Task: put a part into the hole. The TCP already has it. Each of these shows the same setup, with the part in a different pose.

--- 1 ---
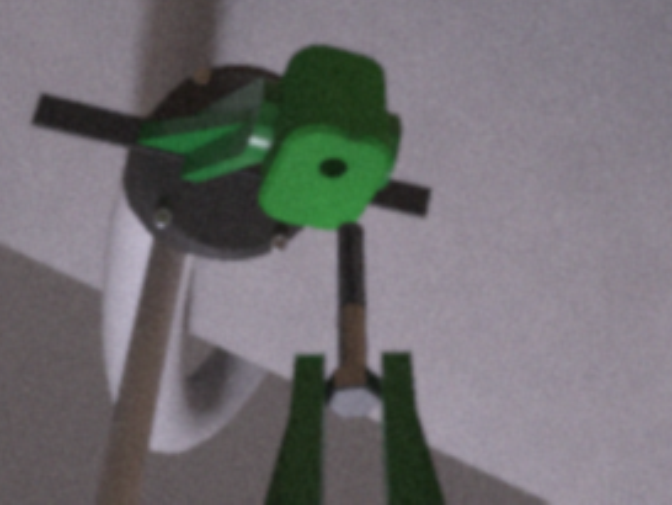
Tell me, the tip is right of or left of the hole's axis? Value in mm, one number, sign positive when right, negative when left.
3.0
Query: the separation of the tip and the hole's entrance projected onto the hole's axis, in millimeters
15.6

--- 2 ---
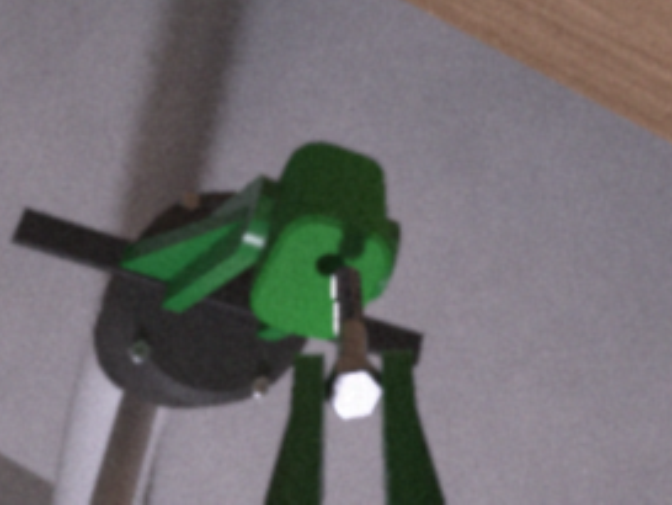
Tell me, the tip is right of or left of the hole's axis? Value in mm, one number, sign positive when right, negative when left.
3.1
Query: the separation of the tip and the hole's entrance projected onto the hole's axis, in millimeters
4.2
